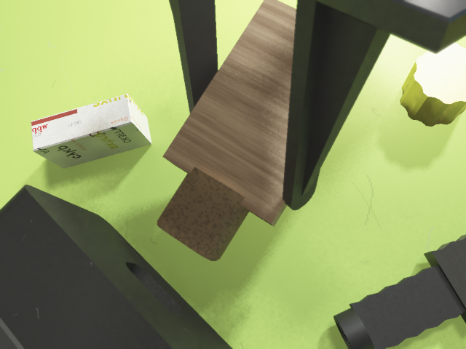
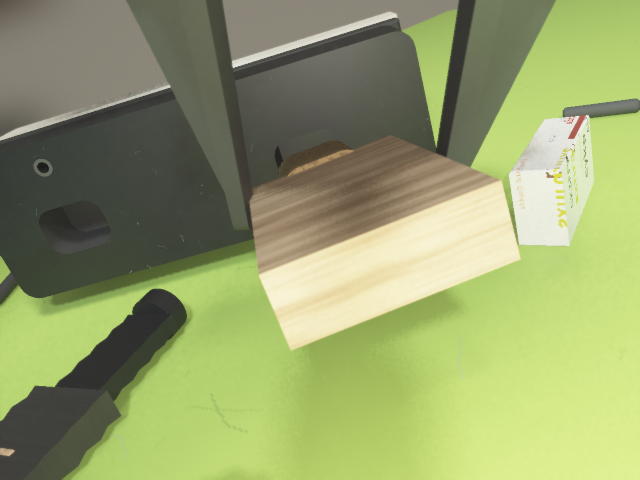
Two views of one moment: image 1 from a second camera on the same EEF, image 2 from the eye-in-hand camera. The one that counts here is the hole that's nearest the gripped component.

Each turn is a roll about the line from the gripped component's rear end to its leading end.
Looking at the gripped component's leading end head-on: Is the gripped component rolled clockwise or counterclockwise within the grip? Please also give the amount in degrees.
19° clockwise

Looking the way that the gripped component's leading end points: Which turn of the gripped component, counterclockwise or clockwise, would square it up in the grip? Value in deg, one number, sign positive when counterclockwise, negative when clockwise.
-19
